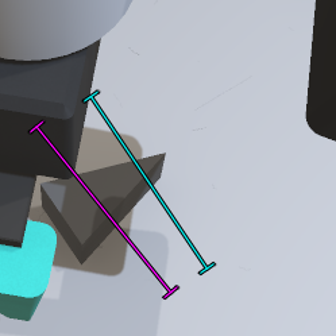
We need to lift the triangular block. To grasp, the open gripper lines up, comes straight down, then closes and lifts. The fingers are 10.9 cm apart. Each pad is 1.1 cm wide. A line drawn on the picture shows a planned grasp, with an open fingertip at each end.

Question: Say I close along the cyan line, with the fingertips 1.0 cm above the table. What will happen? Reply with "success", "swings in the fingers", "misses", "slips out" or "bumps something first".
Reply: success
